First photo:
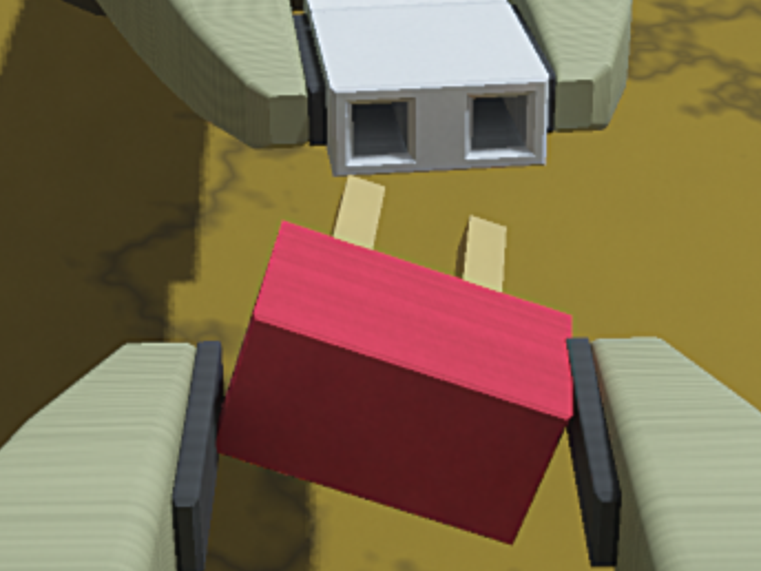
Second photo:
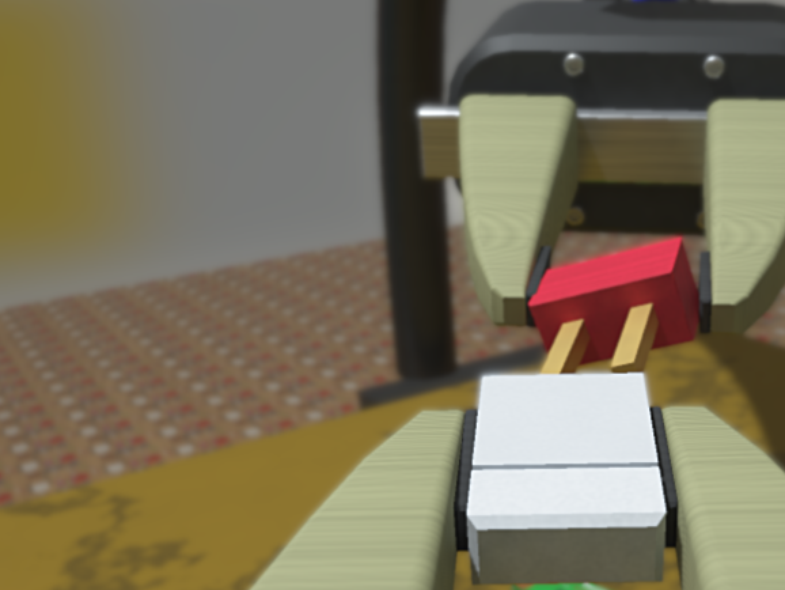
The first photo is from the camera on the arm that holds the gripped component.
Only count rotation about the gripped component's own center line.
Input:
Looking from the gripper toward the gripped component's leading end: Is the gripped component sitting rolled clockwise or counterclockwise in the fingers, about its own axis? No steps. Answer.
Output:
clockwise
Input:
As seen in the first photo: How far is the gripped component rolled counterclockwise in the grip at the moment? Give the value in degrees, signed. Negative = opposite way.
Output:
-18
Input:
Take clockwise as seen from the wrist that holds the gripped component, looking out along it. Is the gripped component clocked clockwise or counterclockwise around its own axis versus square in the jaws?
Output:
clockwise
